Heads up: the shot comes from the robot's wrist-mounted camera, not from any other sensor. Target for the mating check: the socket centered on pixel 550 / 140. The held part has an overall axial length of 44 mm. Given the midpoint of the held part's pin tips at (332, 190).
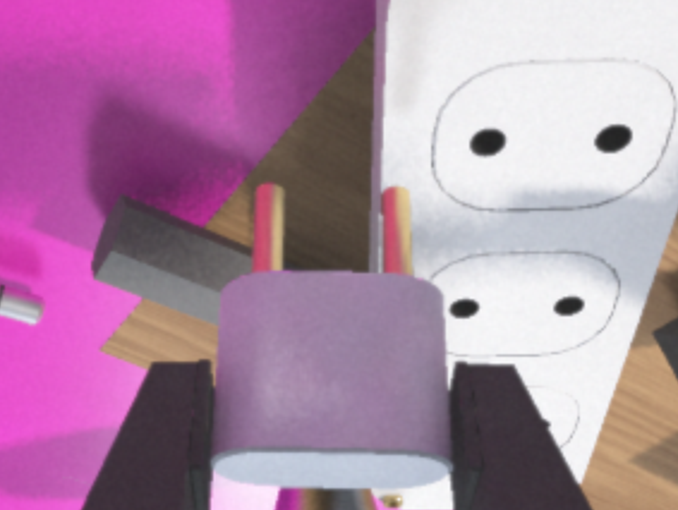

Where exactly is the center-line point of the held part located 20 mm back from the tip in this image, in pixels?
(332, 307)

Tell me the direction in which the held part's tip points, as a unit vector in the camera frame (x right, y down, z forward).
[0.02, -0.90, 0.43]

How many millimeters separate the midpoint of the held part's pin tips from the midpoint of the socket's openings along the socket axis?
6.7 mm

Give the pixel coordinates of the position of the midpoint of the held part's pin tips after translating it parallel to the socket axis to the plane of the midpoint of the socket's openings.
(331, 161)

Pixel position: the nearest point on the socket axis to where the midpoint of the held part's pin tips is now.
(557, 169)

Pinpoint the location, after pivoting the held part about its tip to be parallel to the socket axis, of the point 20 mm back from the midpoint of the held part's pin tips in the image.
(335, 287)

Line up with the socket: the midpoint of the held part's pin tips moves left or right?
Right

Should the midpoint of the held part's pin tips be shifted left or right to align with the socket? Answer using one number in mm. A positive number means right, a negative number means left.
33.3

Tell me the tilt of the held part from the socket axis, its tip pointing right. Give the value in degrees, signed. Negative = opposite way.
4

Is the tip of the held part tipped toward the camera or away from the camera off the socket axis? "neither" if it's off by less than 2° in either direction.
Toward

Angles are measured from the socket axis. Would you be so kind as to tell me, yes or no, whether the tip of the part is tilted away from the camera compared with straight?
No

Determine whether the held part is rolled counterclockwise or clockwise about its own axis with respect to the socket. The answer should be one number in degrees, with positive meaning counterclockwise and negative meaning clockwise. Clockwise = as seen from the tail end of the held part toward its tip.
-3

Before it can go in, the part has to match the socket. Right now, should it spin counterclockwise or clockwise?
counterclockwise
